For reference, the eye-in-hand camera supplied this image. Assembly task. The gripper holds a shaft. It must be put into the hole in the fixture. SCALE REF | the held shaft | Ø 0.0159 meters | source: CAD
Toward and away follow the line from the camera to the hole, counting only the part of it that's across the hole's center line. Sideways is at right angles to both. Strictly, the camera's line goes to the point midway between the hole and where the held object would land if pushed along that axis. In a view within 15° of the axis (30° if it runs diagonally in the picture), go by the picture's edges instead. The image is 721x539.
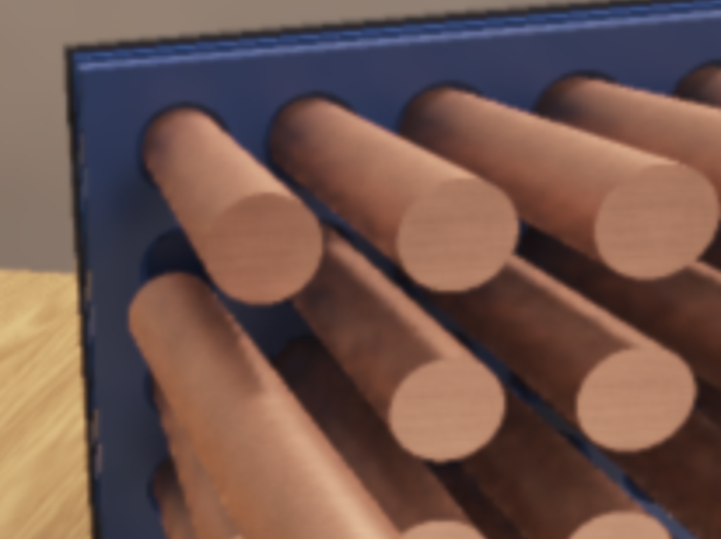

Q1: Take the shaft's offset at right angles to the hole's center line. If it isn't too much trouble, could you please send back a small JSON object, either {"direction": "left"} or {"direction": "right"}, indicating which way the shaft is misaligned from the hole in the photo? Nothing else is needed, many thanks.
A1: {"direction": "left"}

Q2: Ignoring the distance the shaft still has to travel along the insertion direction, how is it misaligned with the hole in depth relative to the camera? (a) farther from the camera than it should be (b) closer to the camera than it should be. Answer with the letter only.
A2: b

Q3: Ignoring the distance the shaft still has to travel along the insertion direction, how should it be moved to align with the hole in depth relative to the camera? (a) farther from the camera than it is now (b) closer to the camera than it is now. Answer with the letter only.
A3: a

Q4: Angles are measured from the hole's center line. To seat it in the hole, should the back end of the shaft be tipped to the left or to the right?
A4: left

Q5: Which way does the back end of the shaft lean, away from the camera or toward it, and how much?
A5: Away from the camera, 6.9 degrees.
